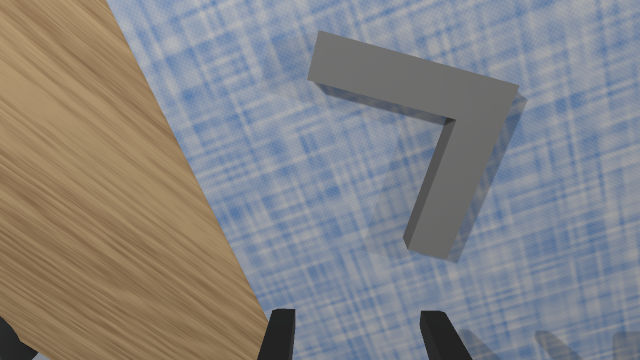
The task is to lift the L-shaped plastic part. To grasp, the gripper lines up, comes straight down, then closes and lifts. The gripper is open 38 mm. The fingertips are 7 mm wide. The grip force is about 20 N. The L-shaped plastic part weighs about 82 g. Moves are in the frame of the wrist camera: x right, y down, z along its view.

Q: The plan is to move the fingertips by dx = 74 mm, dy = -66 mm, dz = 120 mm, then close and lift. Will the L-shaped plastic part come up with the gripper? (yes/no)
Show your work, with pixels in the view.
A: Open fingertips: (429, 139) and (491, 140)
Their height above the table: 4 mm
Way in: clear.
The fingers overlap it by 13 mm from their tips.
Width at the pads: 29 mm
Once gripped, the pads press on it about 15° from head-on.
Weight: about 82 g
Center of mass: (426, 129), 24 mm horizontally from the middle of where it's gripped
The pads can hold that.
Answer: yes
